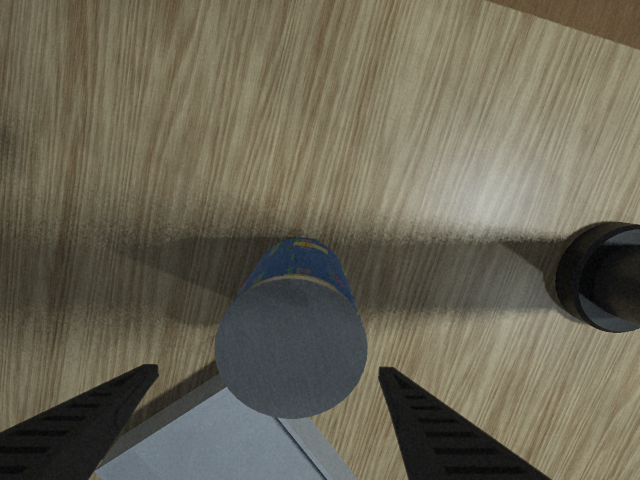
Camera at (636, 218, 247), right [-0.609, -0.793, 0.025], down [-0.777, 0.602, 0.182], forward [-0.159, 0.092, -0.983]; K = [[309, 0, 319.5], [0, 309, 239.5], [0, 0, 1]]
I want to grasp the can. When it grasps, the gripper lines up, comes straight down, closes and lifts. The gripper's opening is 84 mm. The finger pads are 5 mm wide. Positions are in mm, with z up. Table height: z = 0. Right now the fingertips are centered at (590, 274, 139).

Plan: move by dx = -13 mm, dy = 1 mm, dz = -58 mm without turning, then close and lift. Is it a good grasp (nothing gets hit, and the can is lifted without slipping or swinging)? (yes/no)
yes

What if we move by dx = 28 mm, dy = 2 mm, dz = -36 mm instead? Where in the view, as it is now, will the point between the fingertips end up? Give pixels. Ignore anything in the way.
(238, 288)

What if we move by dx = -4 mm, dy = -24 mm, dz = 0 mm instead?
(325, 343)

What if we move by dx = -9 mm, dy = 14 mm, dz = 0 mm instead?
(255, 407)

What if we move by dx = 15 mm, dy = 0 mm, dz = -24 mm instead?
(256, 316)

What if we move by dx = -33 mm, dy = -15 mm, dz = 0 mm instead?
(352, 408)

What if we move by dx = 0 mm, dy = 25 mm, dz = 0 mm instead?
(220, 407)

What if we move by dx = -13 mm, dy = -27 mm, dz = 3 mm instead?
(347, 360)

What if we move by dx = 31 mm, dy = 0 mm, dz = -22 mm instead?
(231, 291)
